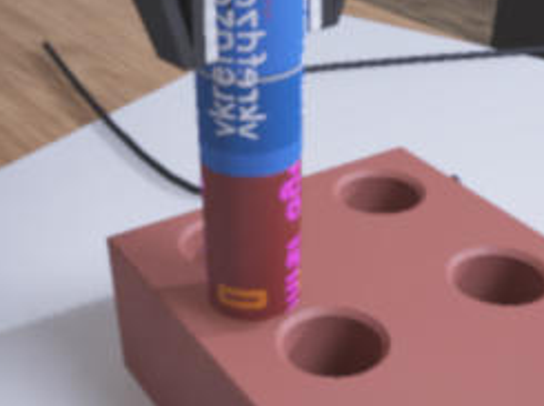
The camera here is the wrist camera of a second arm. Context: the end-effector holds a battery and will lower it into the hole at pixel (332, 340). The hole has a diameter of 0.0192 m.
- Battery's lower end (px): (253, 294)
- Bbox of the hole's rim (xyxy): [282, 310, 383, 372]
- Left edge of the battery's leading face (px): (207, 294)
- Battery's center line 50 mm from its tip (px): (248, 43)
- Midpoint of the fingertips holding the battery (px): (250, 41)
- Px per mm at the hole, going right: 5.3
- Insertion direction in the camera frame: [0.03, 0.76, 0.65]
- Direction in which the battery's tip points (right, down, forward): [0.03, 0.76, 0.65]
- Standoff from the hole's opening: 0.18 cm
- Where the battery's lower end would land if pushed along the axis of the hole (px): (253, 302)
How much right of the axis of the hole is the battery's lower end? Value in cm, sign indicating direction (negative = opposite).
-1.55
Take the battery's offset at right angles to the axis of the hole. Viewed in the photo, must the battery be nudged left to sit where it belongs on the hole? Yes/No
No
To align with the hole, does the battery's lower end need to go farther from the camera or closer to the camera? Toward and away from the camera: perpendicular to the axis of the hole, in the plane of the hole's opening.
Closer
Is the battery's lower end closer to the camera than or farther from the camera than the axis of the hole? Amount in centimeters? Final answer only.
Farther, 1.18 cm
